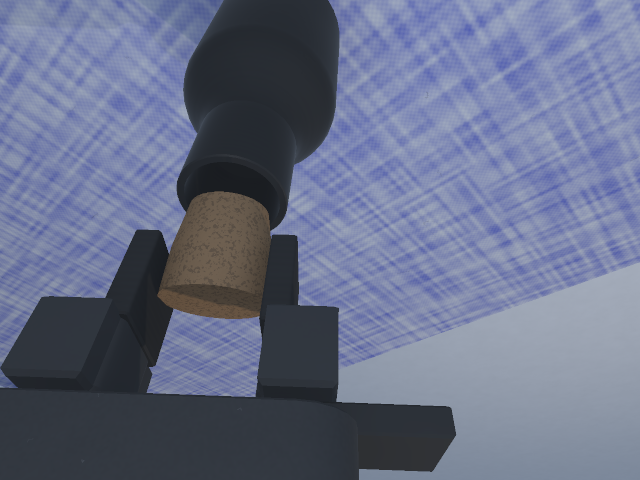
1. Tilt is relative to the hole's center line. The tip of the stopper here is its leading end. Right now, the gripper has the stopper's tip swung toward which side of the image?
Left
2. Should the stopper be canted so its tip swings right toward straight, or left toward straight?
Right
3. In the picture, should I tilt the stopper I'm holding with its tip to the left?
No
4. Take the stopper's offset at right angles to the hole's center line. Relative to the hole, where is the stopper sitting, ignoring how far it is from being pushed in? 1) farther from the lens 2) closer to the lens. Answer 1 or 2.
1
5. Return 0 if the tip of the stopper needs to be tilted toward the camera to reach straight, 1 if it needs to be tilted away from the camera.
1
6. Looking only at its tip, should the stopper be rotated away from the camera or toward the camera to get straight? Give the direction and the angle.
Away from the camera, 16.0°
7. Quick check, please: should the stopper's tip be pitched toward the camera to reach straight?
No
